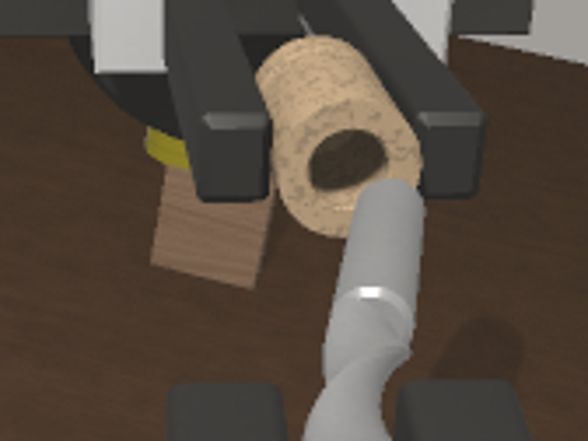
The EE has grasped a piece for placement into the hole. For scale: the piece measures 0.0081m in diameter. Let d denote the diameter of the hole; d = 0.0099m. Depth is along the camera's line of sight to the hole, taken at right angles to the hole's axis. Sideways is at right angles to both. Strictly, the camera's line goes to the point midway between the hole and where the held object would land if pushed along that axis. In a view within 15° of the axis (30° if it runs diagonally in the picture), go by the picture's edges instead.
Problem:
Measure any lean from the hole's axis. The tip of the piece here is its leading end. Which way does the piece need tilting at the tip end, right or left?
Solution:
Left
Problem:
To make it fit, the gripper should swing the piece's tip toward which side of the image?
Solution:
Left
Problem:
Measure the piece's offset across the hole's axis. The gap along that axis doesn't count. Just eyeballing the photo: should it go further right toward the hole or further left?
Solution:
It should go further left.
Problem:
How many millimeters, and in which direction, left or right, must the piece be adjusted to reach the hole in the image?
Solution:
2 mm, left
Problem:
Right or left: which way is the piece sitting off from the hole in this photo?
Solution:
right
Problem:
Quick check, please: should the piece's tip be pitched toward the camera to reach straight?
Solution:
Yes
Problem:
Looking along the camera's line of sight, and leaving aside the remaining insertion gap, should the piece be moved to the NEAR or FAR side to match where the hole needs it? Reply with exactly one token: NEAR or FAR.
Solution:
NEAR
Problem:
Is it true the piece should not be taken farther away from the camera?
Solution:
Yes
